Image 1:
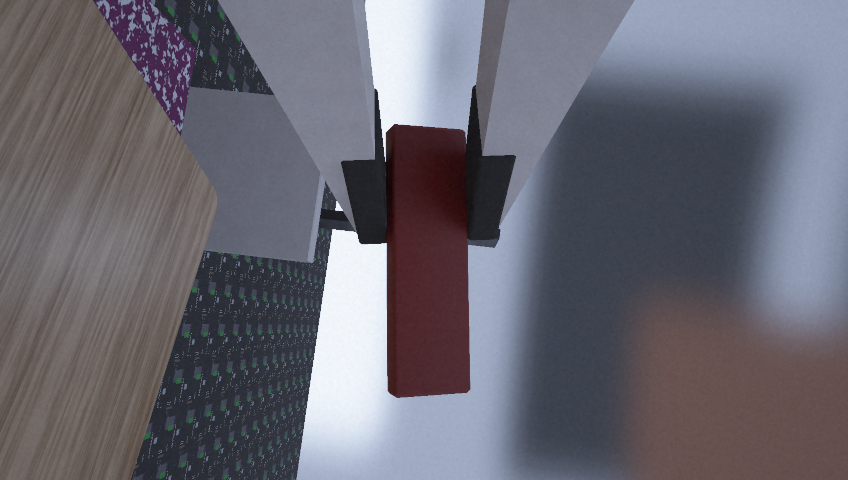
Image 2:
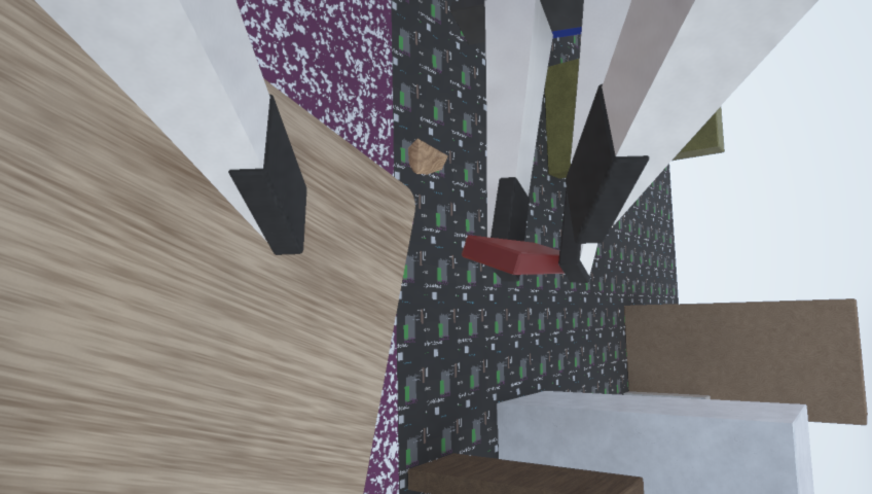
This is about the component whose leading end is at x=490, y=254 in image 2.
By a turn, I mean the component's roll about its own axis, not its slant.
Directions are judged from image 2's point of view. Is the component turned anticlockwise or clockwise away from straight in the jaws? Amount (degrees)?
18° clockwise
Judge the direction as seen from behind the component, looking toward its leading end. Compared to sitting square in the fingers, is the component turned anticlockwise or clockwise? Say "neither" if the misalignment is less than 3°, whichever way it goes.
Anticlockwise
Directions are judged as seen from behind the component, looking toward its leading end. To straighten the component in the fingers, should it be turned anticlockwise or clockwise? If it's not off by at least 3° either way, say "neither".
Clockwise
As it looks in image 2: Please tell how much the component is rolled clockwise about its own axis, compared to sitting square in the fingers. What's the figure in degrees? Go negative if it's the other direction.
18
